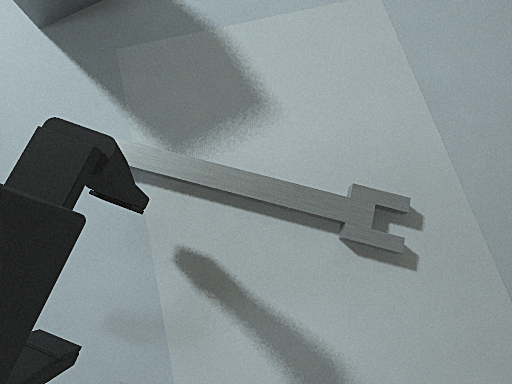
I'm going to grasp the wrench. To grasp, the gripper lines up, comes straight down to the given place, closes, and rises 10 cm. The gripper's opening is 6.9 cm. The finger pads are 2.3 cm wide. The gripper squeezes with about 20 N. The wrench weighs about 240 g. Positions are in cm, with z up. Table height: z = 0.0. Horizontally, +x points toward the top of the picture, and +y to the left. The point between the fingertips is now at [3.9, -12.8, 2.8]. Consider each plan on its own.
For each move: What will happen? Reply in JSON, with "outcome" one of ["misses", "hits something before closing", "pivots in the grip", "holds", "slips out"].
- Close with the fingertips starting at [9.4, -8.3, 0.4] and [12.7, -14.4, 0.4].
{"outcome": "slips out"}
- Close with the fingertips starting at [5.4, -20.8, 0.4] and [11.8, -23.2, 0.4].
{"outcome": "holds"}
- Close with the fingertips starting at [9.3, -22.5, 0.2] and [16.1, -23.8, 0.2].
{"outcome": "hits something before closing"}
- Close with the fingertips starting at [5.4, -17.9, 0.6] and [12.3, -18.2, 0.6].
{"outcome": "holds"}
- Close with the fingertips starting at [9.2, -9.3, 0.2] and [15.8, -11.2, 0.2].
{"outcome": "misses"}
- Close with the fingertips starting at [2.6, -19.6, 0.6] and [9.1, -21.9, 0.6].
{"outcome": "hits something before closing"}
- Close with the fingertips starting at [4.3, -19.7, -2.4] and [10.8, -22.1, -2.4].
{"outcome": "hits something before closing"}
